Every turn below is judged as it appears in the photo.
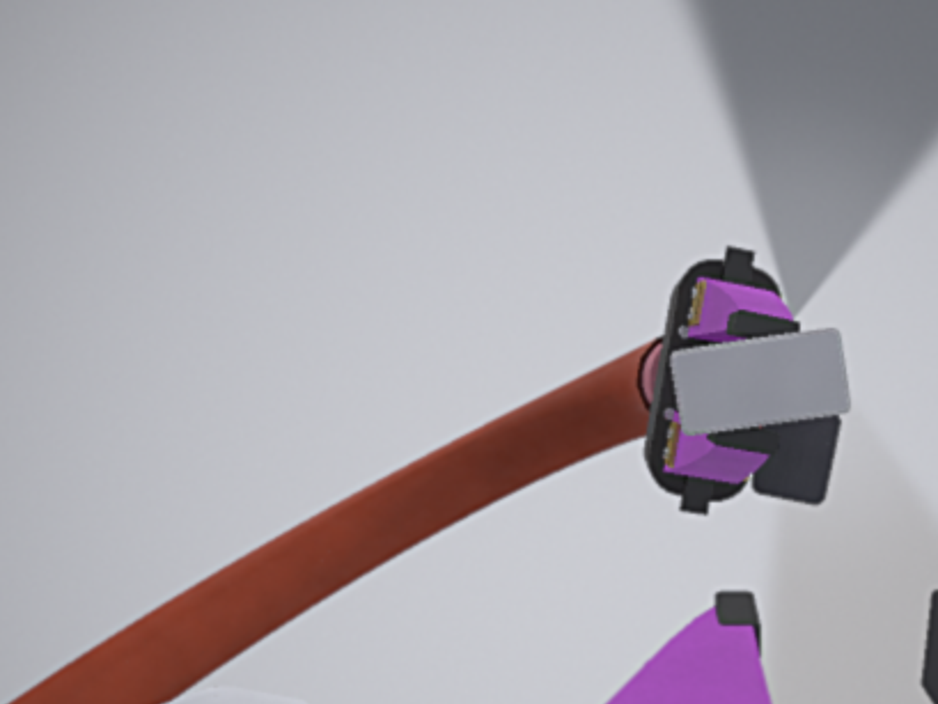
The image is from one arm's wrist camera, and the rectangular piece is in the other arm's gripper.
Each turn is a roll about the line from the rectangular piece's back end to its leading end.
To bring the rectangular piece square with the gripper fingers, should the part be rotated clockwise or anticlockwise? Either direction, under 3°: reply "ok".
clockwise
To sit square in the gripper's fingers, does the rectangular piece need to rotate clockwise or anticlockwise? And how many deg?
19° clockwise
